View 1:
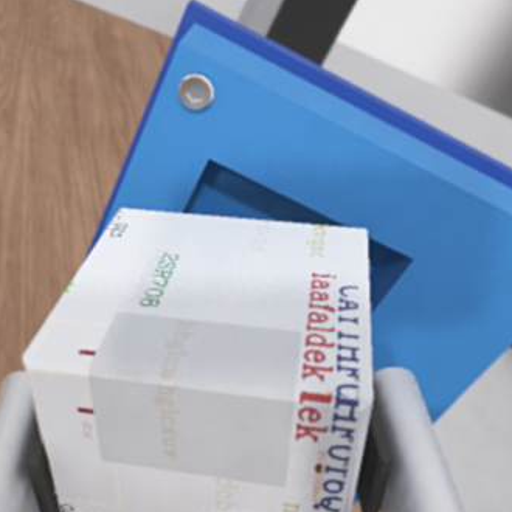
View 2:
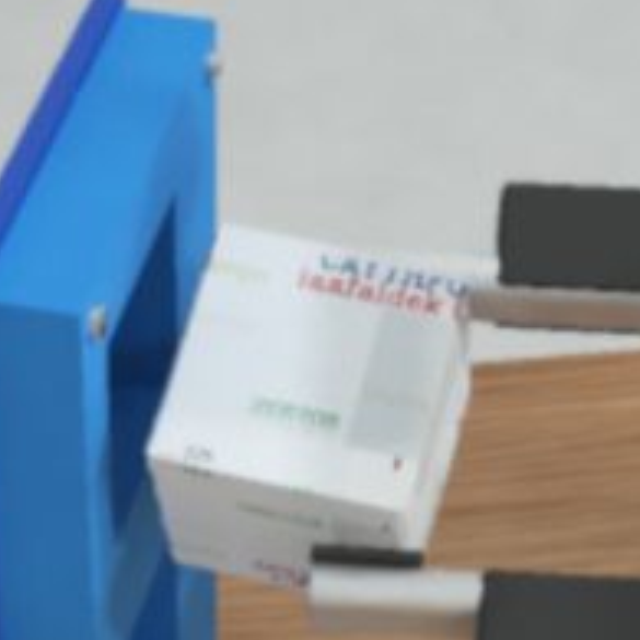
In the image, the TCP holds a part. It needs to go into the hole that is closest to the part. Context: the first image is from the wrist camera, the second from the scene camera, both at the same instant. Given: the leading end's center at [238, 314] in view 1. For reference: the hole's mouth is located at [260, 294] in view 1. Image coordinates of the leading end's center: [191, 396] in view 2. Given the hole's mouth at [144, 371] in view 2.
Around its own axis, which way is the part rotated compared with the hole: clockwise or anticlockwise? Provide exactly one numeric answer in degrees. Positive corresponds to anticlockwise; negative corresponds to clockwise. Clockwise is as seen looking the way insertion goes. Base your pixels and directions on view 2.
25
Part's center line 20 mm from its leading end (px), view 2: [313, 422]
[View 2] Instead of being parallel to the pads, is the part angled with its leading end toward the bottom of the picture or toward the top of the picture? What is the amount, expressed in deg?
11° up
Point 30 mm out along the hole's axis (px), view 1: [247, 401]
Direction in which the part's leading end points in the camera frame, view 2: [-0.96, -0.23, 0.17]
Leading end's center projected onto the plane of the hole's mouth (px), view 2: [138, 387]
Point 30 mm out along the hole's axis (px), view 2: [327, 399]
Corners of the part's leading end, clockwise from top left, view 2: [214, 230], [233, 345], [170, 553], [145, 451]
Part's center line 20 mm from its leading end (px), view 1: [219, 390]
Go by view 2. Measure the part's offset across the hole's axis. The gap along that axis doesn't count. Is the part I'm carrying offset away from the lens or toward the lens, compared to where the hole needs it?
It's offset toward the lens.
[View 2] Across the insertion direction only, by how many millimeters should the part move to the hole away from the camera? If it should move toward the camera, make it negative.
+3 mm
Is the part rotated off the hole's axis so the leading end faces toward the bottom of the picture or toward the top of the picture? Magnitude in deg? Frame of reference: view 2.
3° up
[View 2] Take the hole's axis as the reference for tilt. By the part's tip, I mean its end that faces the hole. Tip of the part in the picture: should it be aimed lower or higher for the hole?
lower
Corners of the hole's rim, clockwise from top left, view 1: [208, 158], [414, 259], [301, 403], [127, 325]
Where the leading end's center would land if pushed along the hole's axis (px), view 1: [242, 288]
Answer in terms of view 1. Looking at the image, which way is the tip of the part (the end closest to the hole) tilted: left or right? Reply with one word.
right
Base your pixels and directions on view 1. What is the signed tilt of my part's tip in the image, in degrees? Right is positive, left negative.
3°
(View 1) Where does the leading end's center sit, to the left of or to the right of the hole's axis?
Left
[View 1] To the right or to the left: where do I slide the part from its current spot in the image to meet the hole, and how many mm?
To the right, 4 mm
